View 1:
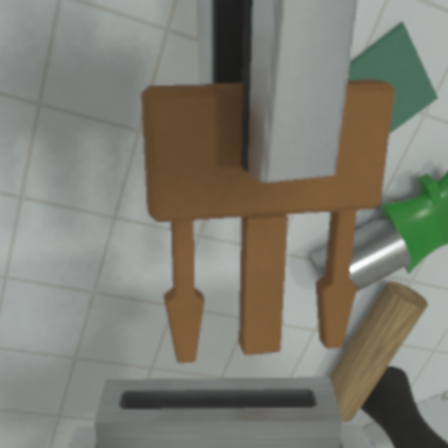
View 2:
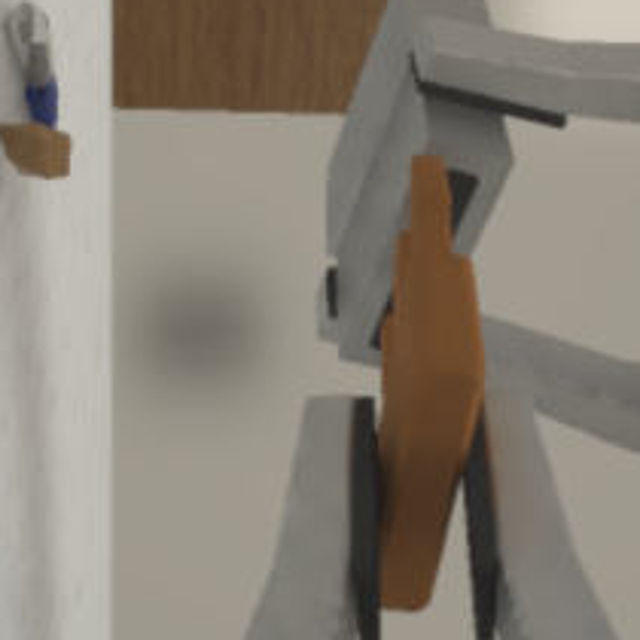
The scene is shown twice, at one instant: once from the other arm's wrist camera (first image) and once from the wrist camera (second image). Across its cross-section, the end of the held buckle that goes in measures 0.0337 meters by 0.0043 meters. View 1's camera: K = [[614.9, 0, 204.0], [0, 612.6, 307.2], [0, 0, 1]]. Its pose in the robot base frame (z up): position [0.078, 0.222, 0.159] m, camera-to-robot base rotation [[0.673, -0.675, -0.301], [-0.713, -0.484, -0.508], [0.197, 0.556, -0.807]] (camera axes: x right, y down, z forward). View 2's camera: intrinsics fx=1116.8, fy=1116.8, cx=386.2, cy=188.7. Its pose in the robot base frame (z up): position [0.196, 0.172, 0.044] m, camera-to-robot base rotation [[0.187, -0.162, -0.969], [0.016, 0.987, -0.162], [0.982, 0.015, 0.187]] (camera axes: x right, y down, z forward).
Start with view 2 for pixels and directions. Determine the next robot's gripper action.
Turn the held buckle 11 deg clockwise, as seen from its back end. Shift the held buckle 1.2 mm to the right and 8.9 mm further from the camera. Then guide it straight in.
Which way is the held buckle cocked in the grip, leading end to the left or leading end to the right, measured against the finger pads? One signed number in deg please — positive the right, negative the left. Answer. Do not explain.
0
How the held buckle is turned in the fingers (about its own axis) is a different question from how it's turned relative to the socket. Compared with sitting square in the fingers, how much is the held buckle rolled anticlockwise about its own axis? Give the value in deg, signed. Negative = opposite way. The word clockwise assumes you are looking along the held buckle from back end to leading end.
-11
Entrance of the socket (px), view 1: (217, 398)
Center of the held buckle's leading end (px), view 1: (259, 349)
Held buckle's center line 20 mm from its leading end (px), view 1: (263, 245)
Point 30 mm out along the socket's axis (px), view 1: (215, 244)
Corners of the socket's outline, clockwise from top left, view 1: (122, 390), (313, 388), (317, 407), (118, 409)
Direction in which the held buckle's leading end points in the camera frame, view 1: [0.01, 0.90, 0.44]
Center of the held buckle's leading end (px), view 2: (411, 249)
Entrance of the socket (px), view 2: (421, 266)
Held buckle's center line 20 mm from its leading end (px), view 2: (415, 343)
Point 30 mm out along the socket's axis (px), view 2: (437, 412)
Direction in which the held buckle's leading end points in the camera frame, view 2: [-0.01, -0.53, 0.85]
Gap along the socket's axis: 7.3 mm
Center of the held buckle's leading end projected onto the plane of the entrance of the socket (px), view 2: (408, 218)
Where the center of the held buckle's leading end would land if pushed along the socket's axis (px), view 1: (258, 382)
